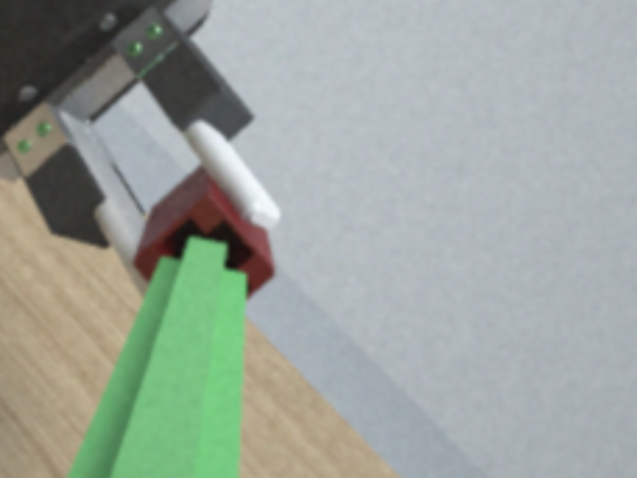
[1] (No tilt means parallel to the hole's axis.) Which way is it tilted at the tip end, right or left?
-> right
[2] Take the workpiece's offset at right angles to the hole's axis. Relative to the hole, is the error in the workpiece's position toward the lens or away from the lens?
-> Away from the lens
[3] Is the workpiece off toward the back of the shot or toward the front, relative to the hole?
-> Toward the back
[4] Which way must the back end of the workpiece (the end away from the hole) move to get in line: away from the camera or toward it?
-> Away from the camera
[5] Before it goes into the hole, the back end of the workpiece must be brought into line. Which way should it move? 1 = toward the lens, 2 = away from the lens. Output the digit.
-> 2
